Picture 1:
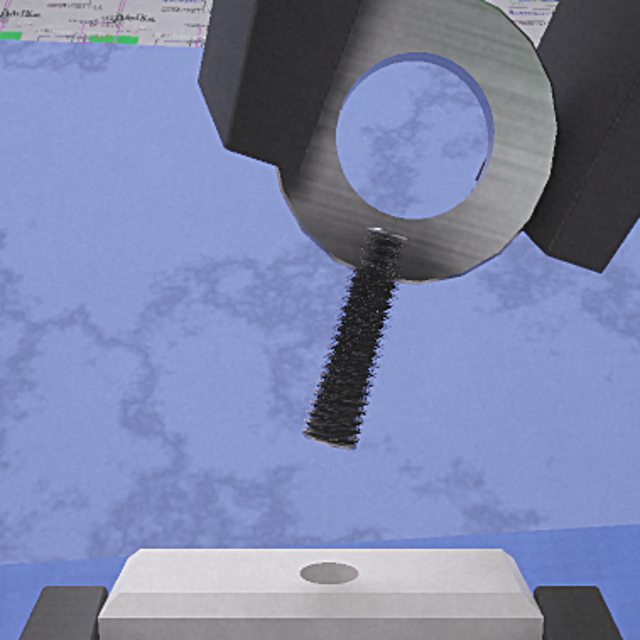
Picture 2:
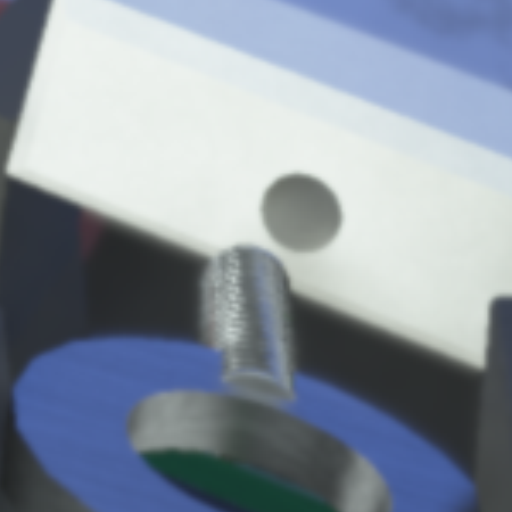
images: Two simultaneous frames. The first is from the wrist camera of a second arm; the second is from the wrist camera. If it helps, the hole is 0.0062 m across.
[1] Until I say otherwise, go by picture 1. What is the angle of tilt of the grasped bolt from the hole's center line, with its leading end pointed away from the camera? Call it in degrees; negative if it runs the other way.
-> -7
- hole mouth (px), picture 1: (329, 573)
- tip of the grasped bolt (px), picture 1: (328, 441)
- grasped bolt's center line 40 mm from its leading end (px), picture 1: (445, 27)
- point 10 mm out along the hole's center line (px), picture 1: (329, 481)
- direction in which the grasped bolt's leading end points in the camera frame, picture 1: [-0.27, 0.94, 0.20]
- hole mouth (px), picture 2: (301, 213)
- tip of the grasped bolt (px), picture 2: (245, 284)
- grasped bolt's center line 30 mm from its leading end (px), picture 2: (249, 492)
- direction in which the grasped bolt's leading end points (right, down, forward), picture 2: [-0.02, -0.29, 0.96]
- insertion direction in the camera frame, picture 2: [0.27, -0.30, 0.91]
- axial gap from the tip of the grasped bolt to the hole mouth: 14 mm
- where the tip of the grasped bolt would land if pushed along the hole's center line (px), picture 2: (300, 212)
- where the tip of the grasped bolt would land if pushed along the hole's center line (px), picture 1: (328, 573)
